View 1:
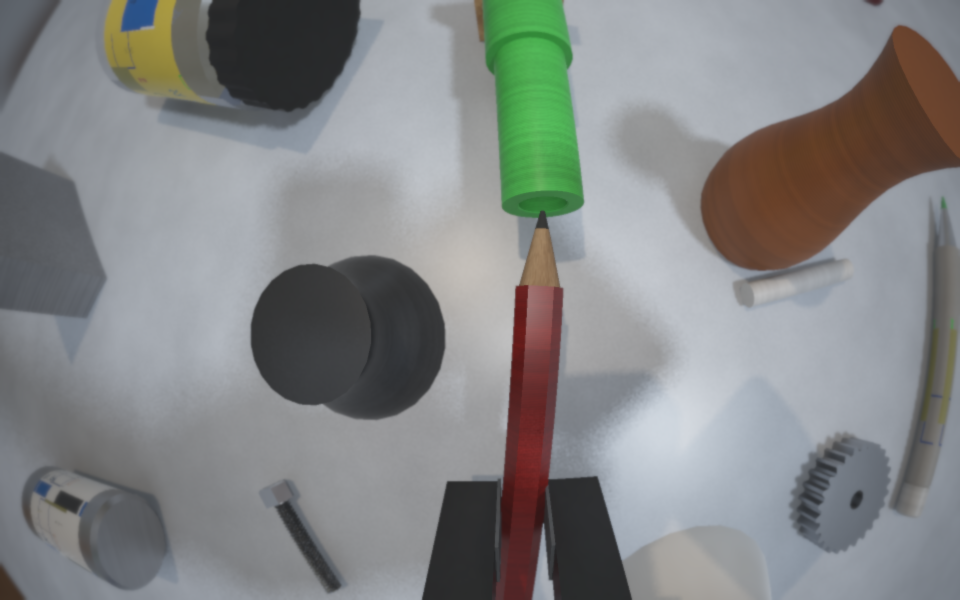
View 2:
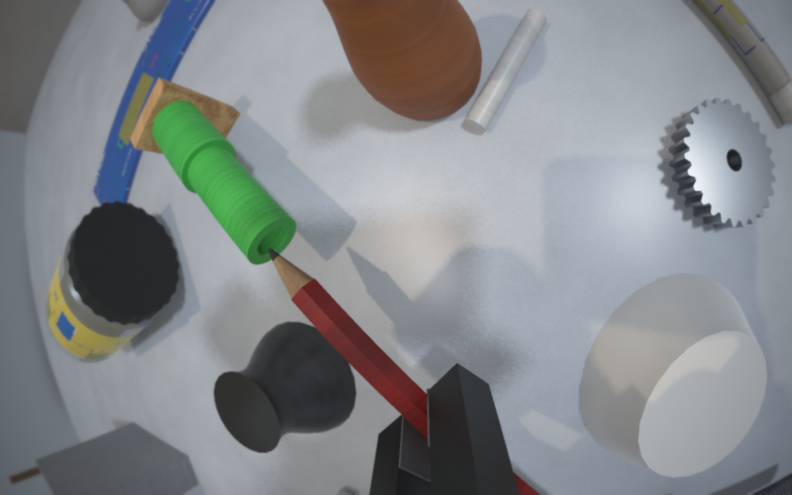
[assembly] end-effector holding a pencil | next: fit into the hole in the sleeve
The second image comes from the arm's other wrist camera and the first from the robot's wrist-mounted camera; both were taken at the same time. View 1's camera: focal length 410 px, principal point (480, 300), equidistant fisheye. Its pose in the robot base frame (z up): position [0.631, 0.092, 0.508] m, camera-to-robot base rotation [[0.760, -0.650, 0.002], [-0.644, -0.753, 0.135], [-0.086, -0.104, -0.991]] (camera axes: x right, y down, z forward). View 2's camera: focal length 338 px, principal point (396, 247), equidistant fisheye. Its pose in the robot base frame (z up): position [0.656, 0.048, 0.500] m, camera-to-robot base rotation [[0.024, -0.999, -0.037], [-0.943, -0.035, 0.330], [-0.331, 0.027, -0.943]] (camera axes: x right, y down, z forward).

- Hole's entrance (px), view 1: (543, 205)
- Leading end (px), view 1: (542, 211)
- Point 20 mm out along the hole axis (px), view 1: (548, 301)
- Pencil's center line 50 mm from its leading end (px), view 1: (527, 458)
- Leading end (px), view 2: (268, 249)
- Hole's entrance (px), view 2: (272, 241)
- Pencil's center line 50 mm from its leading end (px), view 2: (398, 389)
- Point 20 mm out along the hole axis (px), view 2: (318, 291)
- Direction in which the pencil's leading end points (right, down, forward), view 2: [-0.69, -0.71, 0.11]
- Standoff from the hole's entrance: 2.4 mm
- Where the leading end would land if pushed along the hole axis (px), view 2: (263, 243)
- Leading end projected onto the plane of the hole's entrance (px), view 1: (541, 199)

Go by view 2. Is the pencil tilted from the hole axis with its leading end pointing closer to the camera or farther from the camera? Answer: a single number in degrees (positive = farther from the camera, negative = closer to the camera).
-8

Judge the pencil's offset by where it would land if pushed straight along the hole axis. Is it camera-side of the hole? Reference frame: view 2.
Yes.

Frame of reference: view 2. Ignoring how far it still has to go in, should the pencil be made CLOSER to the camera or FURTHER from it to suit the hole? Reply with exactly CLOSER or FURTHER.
FURTHER

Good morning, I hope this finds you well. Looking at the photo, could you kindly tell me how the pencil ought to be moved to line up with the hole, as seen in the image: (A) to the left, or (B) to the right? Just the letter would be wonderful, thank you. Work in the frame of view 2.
B
